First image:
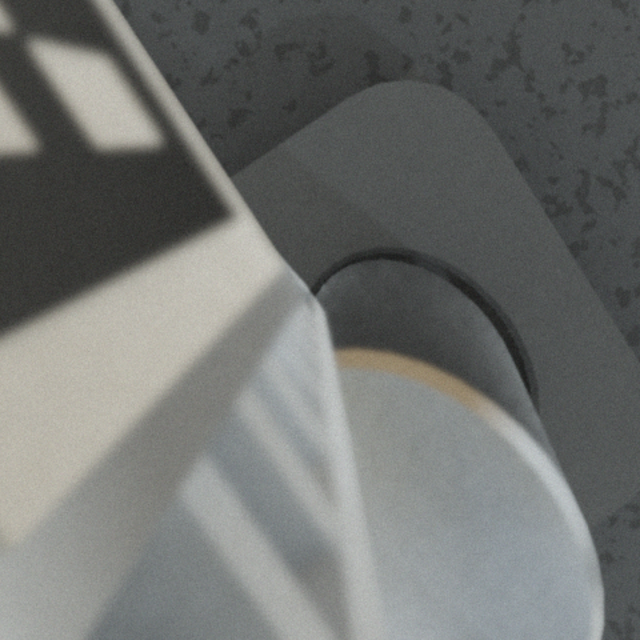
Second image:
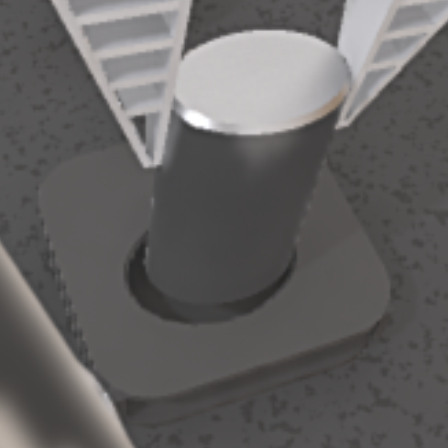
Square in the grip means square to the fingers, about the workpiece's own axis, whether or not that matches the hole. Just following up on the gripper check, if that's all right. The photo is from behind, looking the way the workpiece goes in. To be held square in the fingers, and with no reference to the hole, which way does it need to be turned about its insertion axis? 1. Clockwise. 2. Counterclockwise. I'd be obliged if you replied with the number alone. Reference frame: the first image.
1
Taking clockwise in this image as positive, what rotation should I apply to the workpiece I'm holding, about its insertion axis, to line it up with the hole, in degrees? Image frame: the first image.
+4°
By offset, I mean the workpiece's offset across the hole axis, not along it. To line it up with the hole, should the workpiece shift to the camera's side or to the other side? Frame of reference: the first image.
the other side
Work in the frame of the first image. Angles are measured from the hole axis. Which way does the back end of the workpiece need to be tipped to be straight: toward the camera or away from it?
The back end needs to be tipped away from the camera.
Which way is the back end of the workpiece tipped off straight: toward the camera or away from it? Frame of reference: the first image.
The back end is tipped toward the camera.
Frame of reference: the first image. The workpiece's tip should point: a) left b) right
a
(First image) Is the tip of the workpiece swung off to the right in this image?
Yes.
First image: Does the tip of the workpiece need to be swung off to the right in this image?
No.
